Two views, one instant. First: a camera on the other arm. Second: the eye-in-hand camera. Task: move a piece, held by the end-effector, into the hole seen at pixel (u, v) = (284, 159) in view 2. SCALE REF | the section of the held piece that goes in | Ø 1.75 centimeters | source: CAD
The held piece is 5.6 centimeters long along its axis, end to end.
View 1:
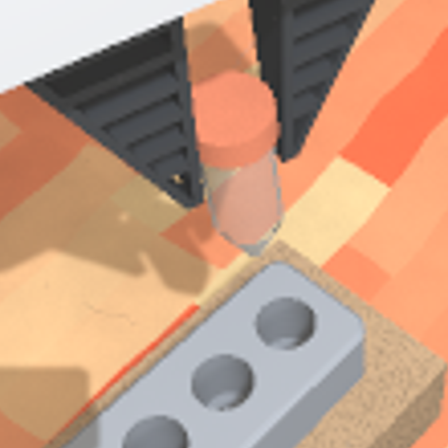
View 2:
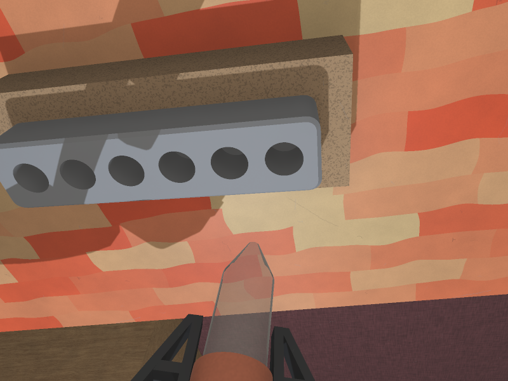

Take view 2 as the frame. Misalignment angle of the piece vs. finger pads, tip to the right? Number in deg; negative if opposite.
2
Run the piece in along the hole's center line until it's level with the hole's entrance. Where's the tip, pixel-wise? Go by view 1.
(268, 354)
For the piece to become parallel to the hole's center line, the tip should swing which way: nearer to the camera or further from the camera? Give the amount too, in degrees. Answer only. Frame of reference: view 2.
0°
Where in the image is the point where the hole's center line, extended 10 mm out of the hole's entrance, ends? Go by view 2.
(284, 170)
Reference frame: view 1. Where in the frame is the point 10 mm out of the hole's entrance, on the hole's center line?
(284, 305)
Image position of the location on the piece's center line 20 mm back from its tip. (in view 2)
(246, 289)
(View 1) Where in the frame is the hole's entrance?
(285, 323)
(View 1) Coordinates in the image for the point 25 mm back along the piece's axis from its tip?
(243, 192)
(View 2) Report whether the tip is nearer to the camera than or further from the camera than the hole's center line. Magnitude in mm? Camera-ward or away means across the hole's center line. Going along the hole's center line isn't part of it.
5 mm further
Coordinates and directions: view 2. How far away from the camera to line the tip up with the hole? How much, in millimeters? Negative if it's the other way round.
-5
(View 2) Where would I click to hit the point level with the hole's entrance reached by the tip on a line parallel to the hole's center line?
(261, 167)
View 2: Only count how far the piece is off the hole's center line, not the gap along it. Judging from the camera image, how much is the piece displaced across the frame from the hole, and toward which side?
11 mm toward the left
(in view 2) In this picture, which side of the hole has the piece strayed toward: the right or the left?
It has strayed toward the left.
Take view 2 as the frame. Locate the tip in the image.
(253, 246)
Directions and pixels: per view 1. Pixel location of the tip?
(255, 250)
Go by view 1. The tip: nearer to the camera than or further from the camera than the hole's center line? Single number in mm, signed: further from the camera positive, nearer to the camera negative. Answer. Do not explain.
-10
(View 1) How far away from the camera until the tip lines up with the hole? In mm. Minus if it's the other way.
10
